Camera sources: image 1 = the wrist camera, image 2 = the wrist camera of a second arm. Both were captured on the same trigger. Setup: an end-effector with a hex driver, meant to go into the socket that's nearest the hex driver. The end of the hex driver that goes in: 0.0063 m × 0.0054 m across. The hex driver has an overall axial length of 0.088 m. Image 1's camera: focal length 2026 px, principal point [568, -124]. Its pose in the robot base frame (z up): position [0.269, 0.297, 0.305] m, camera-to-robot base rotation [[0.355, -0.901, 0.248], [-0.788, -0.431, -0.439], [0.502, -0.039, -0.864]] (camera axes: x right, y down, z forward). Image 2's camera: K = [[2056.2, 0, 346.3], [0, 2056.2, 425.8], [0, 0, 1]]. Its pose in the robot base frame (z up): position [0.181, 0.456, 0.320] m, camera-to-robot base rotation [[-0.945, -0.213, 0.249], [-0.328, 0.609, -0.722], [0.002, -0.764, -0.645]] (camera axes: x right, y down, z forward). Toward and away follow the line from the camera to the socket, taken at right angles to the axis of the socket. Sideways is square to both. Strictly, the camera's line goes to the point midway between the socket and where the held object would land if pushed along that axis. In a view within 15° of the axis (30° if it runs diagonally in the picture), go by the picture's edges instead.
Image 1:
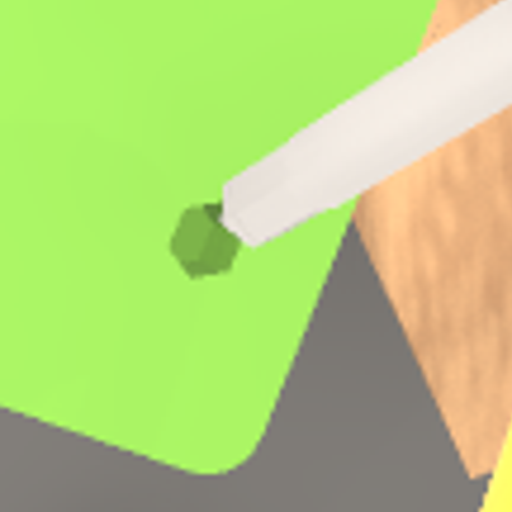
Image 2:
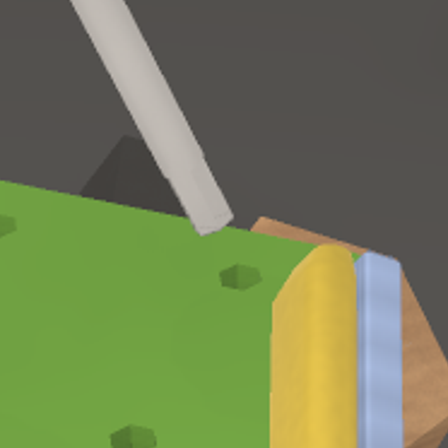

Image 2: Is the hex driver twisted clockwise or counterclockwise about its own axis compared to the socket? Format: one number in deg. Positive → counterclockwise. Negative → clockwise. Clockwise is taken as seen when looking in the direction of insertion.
+12

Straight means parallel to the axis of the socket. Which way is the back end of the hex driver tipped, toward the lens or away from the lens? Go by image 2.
Away from the lens

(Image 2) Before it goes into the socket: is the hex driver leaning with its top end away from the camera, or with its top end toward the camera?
away

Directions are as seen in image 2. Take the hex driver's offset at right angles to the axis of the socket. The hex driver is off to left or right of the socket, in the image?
Left

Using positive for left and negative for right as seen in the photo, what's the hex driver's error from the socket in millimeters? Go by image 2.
+3.2 mm
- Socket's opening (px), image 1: [207, 240]
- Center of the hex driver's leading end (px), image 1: [250, 211]
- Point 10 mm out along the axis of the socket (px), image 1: [251, 254]
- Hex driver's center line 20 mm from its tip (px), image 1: [391, 124]
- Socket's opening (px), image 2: [240, 277]
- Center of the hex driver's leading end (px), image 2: [215, 225]
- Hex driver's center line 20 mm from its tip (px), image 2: [151, 103]
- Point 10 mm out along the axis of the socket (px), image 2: [238, 219]
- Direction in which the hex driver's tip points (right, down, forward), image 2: [0.41, 0.78, 0.47]
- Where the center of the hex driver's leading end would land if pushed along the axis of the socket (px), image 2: [217, 277]
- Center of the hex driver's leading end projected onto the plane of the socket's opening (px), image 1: [209, 200]
